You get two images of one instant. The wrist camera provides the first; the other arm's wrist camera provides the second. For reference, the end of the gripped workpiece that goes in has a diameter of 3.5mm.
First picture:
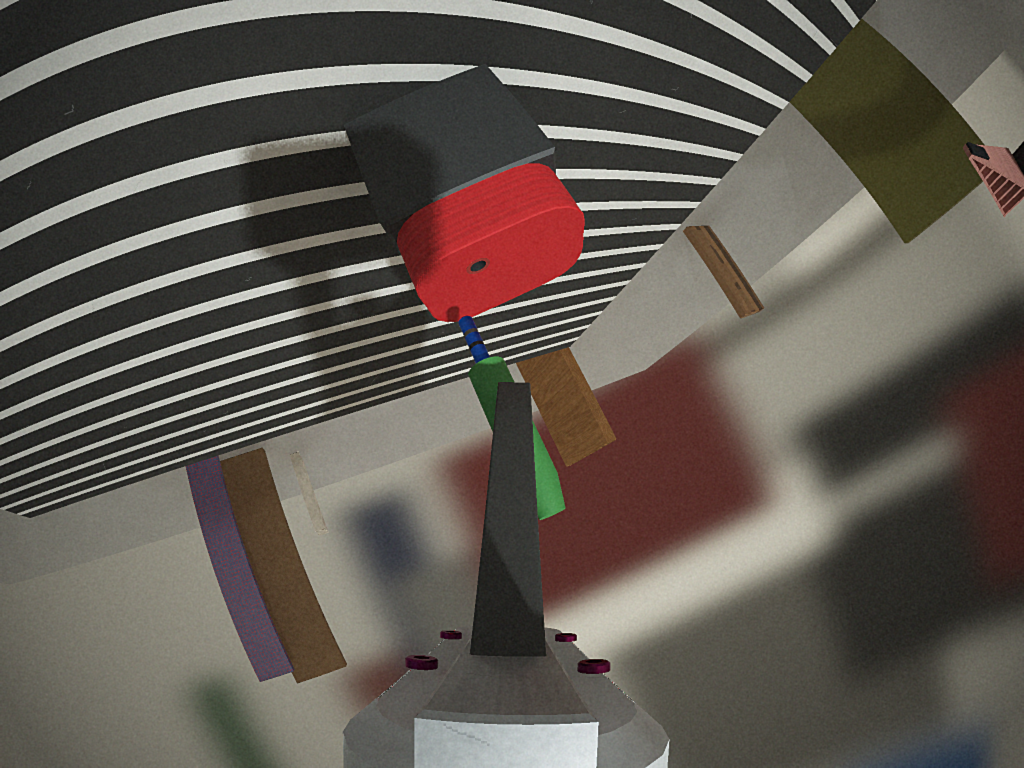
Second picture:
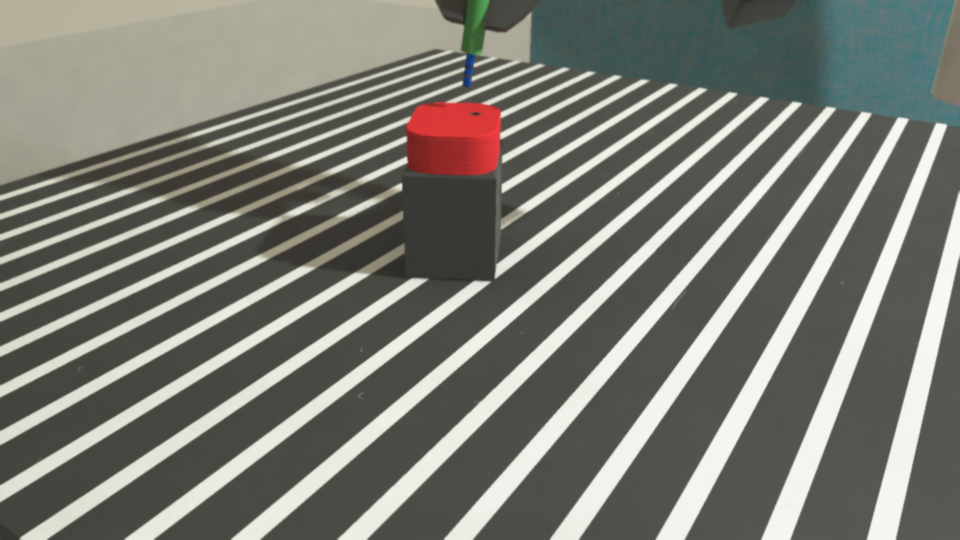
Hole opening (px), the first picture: x=478, y=266
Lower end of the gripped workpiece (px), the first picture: x=464, y=319
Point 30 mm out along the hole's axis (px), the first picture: x=534, y=378
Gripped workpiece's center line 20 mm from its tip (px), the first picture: x=496, y=391
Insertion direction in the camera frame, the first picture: [-0.42, -0.87, 0.25]
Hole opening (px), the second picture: x=475, y=114
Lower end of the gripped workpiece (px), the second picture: x=466, y=86
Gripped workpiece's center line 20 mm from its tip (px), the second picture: x=473, y=36
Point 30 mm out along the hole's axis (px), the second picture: x=475, y=36
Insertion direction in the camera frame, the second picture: [-0.01, 0.89, 0.46]
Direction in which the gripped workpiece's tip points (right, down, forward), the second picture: [-0.15, 0.88, 0.46]
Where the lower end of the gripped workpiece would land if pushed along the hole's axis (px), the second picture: x=466, y=107
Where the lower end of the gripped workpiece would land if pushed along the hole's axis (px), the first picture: x=450, y=289
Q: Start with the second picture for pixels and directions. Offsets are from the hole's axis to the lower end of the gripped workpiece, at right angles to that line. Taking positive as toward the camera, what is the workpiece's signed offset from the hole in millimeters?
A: -8.5 mm
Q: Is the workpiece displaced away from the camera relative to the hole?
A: Yes
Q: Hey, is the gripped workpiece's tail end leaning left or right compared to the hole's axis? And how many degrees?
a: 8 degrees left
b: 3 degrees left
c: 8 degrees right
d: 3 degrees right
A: c
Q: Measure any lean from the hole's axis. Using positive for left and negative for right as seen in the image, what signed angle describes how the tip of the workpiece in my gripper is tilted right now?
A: 8°
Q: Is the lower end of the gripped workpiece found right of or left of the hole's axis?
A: Left
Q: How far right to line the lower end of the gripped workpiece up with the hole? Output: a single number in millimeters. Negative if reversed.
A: 3.6
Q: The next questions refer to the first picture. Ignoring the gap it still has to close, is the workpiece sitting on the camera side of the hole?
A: No
